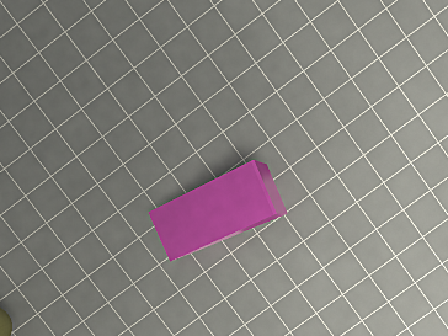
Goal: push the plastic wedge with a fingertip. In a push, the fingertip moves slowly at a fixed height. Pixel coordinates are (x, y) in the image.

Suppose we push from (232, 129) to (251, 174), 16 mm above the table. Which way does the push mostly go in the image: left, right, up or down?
down

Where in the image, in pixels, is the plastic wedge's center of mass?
(229, 206)

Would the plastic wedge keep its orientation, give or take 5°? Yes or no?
No
